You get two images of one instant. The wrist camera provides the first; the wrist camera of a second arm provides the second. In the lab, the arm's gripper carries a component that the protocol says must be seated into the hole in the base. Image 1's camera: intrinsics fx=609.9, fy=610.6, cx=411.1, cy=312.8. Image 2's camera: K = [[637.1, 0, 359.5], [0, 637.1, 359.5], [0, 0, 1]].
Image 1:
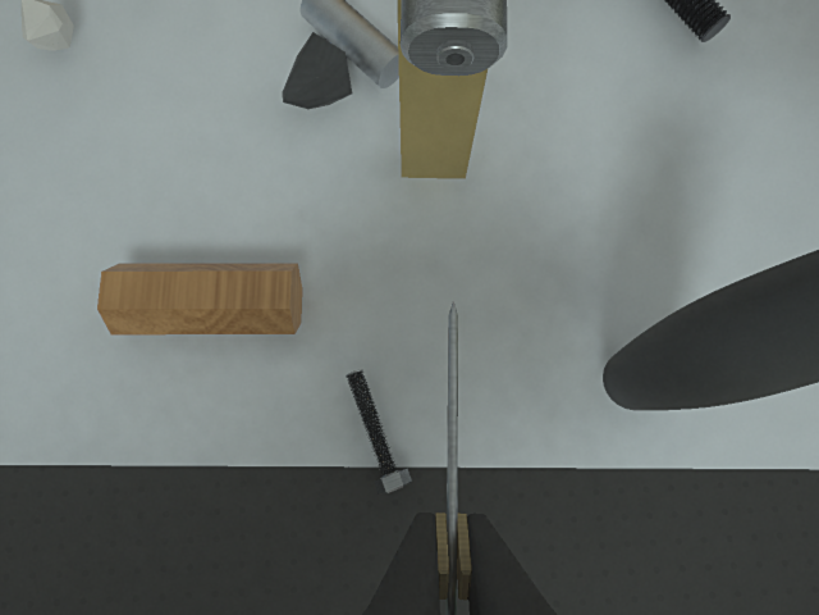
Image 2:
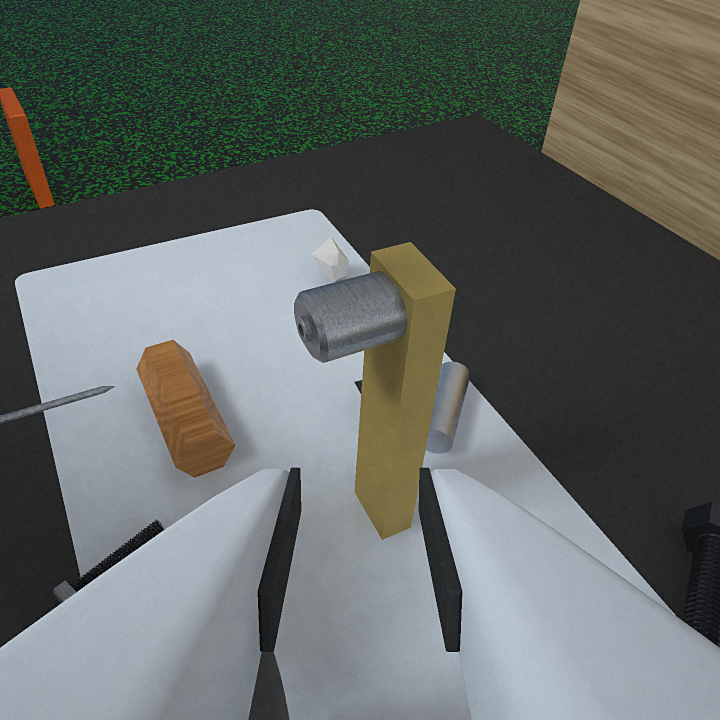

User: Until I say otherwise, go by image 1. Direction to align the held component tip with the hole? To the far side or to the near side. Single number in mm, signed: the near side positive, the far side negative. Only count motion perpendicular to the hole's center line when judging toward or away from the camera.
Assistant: 1.1
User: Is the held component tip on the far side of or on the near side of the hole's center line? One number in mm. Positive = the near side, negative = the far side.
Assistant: -1.1
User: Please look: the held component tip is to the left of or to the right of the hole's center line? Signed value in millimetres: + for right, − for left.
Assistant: -0.1
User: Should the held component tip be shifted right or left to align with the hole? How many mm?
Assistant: right, 0.1 mm
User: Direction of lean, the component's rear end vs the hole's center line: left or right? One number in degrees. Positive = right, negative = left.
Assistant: 0
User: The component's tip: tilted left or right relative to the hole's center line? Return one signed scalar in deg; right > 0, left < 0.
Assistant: 0
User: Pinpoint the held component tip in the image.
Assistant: x=453, y=301
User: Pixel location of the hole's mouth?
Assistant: x=455, y=59
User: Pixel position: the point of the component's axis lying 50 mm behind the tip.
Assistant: x=451, y=544
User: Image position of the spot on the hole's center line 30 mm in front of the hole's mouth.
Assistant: x=454, y=175
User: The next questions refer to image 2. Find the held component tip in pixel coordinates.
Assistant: x=114, y=386
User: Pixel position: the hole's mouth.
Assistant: x=301, y=330
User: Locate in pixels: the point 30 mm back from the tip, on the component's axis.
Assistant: x=3, y=418
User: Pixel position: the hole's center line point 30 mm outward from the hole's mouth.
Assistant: x=211, y=355
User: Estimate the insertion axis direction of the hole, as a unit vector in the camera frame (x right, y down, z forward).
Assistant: [0.89, -0.28, 0.35]
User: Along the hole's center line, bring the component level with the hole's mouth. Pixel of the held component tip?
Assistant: x=301, y=332
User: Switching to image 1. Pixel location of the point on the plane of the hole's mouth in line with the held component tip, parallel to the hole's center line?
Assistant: x=454, y=62
